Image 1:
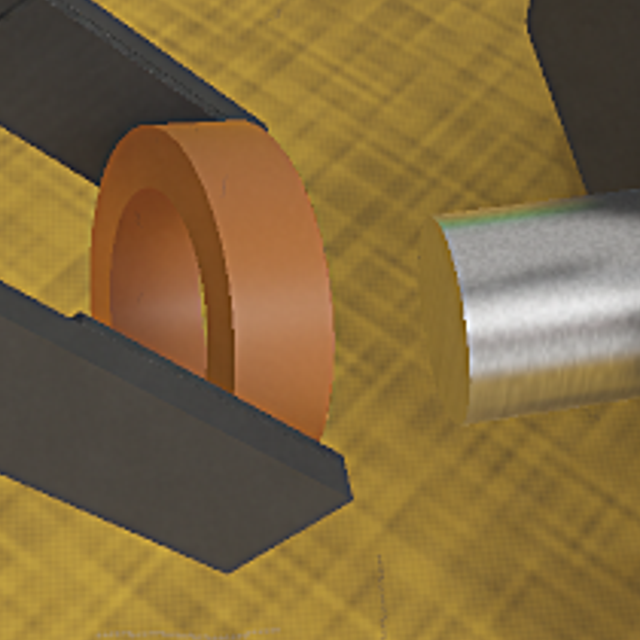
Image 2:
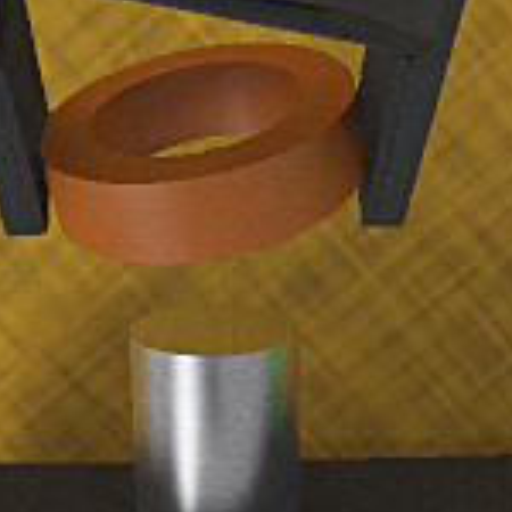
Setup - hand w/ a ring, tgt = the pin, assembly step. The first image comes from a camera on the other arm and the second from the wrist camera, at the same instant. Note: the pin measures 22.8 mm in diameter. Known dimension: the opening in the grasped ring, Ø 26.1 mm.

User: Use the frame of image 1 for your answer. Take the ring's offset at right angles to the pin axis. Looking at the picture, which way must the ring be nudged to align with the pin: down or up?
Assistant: Down
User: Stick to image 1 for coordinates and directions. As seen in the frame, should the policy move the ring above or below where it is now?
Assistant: Below
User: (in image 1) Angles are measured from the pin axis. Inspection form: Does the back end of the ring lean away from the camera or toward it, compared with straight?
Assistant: The back end leans 18° toward the camera.
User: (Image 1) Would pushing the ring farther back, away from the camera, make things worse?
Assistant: No
